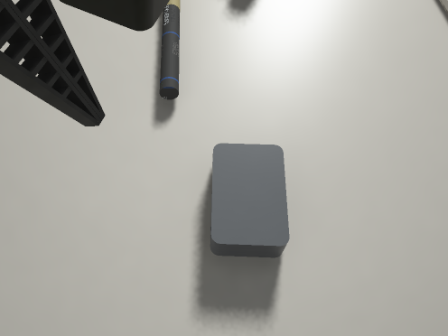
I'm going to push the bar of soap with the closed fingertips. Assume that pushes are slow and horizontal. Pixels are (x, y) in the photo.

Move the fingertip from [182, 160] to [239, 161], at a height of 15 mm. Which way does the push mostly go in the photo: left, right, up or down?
right

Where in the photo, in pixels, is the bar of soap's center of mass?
[247, 198]

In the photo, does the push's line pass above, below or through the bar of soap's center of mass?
Above it

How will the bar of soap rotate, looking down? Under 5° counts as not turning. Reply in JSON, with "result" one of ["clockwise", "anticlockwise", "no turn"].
{"result": "clockwise"}
